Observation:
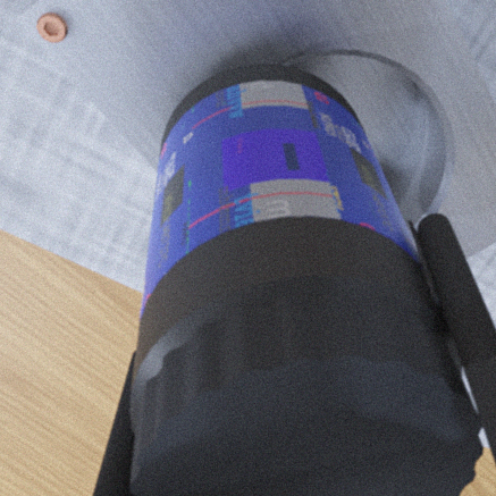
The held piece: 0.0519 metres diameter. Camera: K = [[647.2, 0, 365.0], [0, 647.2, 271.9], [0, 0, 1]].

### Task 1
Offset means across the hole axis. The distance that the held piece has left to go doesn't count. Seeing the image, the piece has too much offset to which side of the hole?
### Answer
The left
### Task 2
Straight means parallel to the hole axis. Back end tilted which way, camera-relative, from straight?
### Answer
Away from the camera.
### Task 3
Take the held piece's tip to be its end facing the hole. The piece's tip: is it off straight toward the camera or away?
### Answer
Toward, by 2°.
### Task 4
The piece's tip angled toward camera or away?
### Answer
toward
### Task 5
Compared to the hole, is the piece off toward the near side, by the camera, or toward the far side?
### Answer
Toward the near side, 9.7 mm.
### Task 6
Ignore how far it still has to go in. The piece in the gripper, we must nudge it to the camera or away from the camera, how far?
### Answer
Away from the camera, 9.7 mm.
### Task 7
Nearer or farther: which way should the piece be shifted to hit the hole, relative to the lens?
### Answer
Farther
